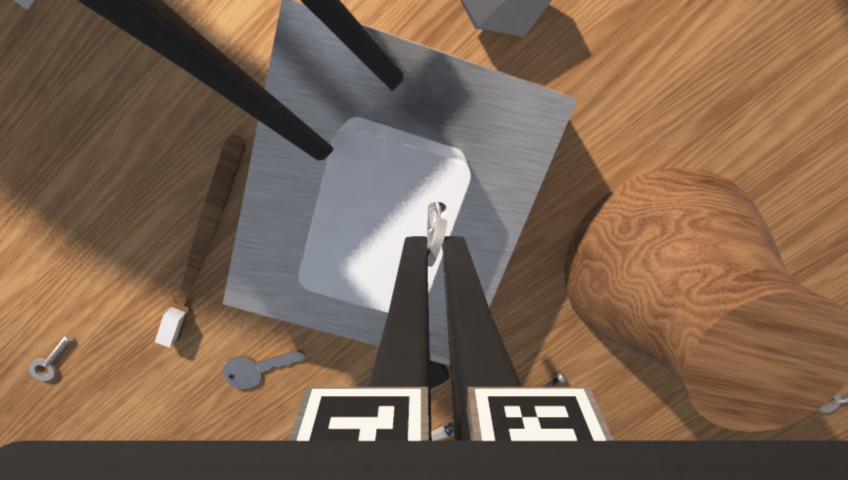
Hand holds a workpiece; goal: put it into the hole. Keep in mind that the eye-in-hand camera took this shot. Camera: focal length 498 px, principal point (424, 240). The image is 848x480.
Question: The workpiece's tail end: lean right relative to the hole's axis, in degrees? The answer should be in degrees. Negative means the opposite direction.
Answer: -1
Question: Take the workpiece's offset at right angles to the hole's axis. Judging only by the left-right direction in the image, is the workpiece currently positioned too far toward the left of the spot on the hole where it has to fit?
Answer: Yes
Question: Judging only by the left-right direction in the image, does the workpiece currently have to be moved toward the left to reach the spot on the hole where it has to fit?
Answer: No
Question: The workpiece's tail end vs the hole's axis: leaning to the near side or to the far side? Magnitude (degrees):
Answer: 0°
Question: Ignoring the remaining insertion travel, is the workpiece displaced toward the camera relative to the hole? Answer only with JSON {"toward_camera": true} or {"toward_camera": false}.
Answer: {"toward_camera": true}
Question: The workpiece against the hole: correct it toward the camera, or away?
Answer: away
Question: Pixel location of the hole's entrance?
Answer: (439, 209)
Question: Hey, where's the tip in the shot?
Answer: (434, 207)
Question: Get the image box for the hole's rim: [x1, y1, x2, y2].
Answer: [432, 202, 446, 216]
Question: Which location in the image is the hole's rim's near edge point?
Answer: (439, 202)
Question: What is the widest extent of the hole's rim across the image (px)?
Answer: 14
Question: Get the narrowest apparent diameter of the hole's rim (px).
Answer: 13
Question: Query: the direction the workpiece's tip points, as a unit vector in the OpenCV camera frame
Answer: [0.02, -0.38, 0.92]
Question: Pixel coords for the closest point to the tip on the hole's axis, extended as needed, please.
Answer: (440, 223)
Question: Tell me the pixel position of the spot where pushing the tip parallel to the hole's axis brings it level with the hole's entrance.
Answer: (433, 194)
